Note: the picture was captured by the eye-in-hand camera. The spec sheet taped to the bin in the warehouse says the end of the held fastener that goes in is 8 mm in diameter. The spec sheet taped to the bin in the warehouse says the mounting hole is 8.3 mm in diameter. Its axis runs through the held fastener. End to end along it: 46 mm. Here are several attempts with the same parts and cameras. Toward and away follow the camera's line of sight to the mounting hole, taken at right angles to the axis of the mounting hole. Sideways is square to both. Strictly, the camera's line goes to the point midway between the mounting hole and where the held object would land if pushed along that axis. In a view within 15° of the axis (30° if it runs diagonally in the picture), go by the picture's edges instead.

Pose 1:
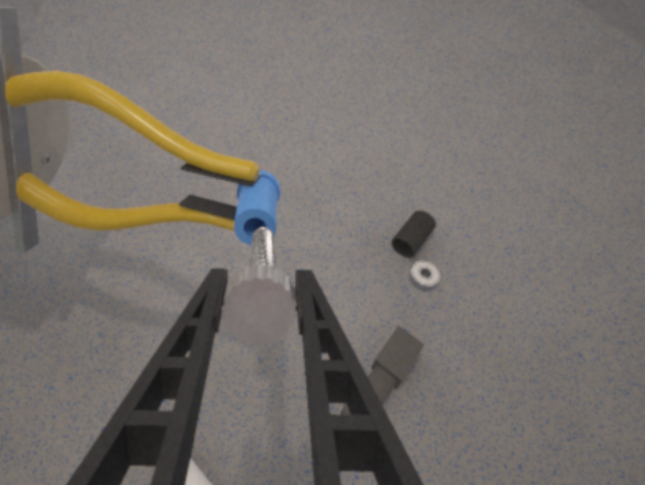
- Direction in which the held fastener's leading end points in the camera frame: [0.02, -0.24, 0.97]
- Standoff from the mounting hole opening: 0.7 mm

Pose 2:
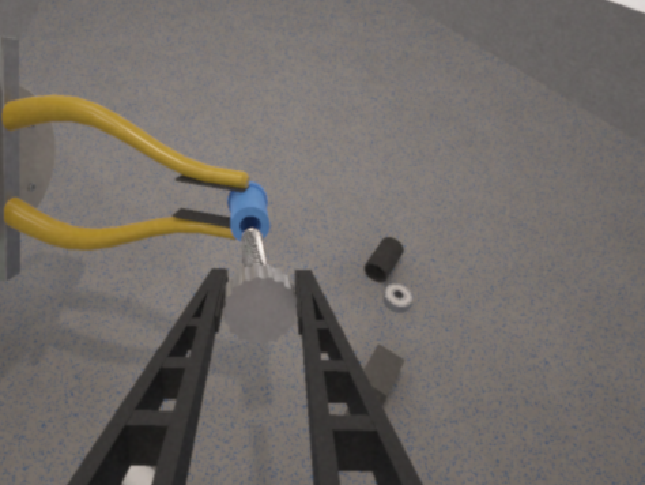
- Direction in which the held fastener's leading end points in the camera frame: [-0.08, -0.23, 0.97]
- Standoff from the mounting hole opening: 11.9 mm

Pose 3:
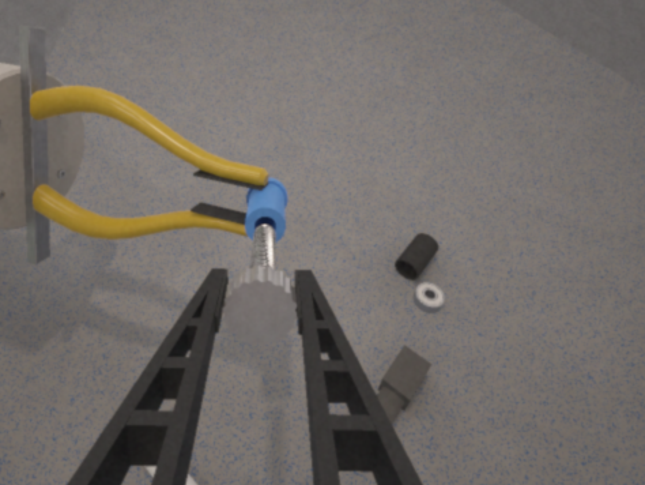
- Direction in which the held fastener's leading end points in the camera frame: [0.03, -0.28, 0.96]
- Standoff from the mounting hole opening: 6.8 mm

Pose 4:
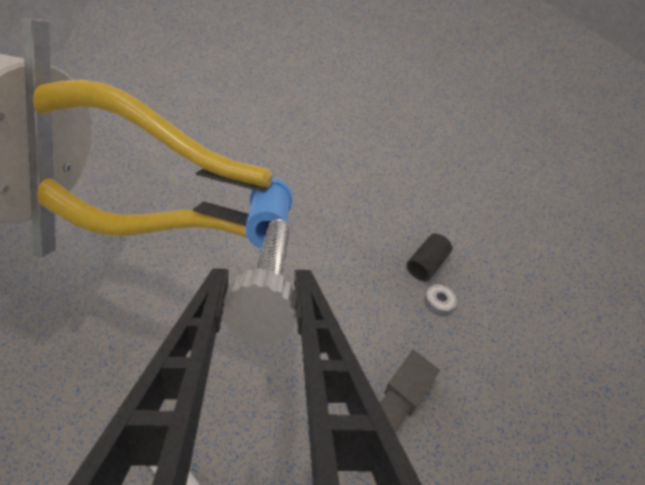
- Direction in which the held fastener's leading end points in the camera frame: [0.15, -0.35, 0.93]
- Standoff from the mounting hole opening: 1.5 mm

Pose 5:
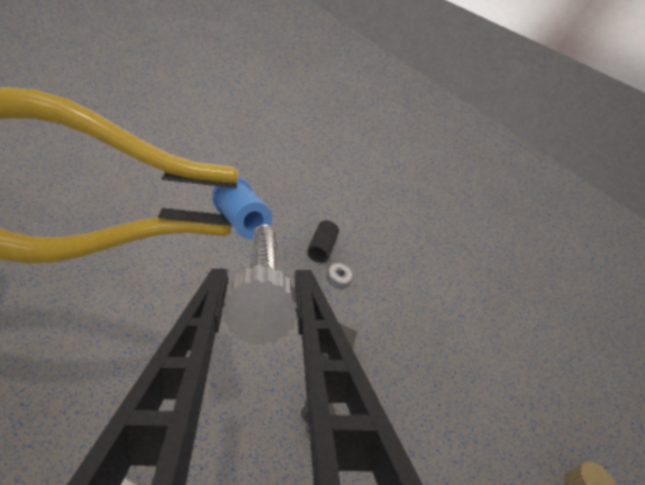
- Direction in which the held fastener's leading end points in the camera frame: [0.03, -0.28, 0.96]
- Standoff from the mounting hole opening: 12.8 mm

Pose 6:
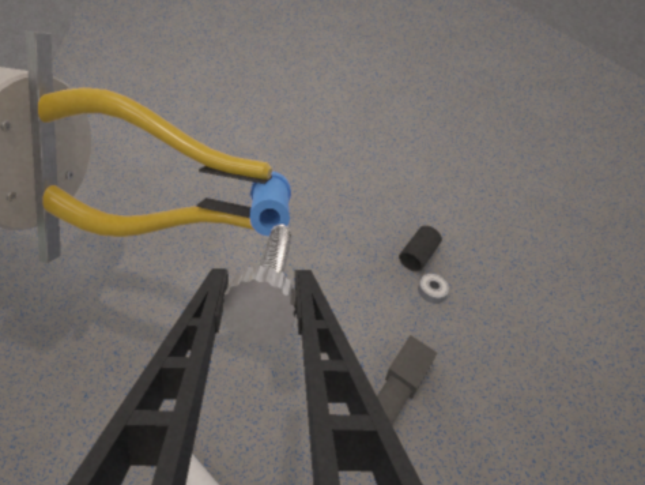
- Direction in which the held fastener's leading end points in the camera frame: [0.17, -0.28, 0.95]
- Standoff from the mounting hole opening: 12.4 mm

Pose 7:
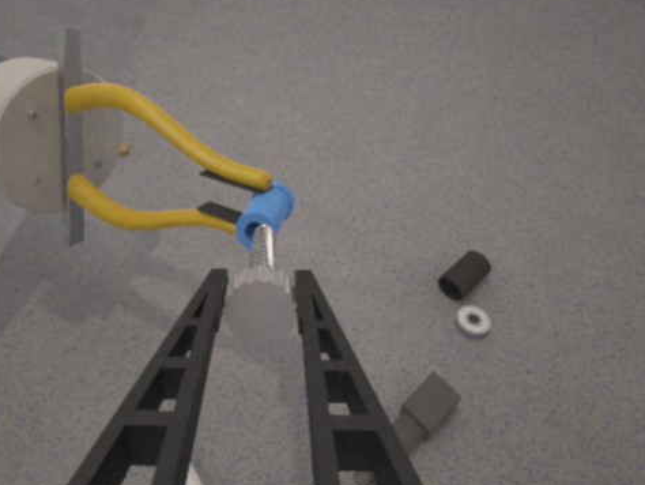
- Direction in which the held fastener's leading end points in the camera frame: [0.03, -0.28, 0.96]
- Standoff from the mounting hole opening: 1.6 mm

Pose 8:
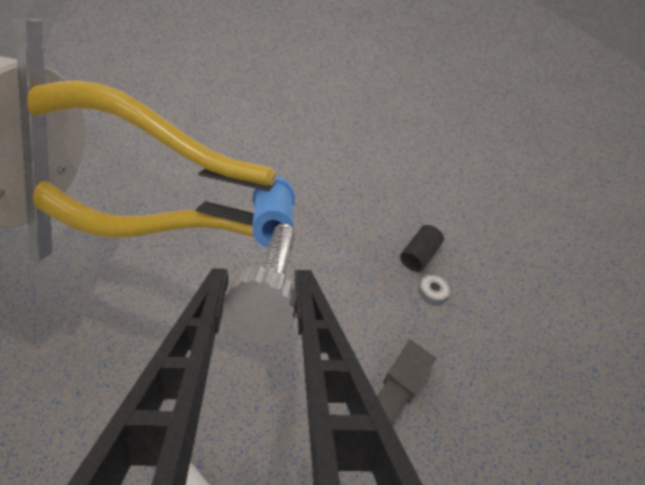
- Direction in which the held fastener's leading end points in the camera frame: [0.20, -0.29, 0.94]
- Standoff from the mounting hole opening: 3.0 mm
